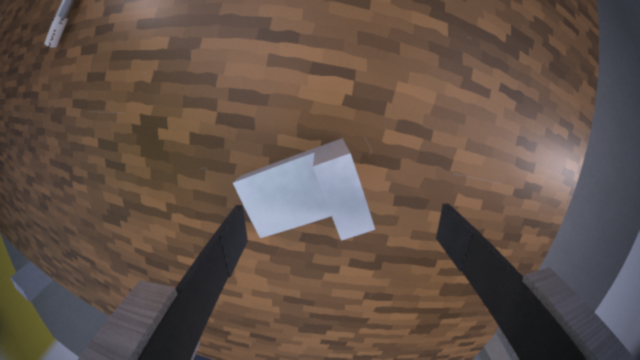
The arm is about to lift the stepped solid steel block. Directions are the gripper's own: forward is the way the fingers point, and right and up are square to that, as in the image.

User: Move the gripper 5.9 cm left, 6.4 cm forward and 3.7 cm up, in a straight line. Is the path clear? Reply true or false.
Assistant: false
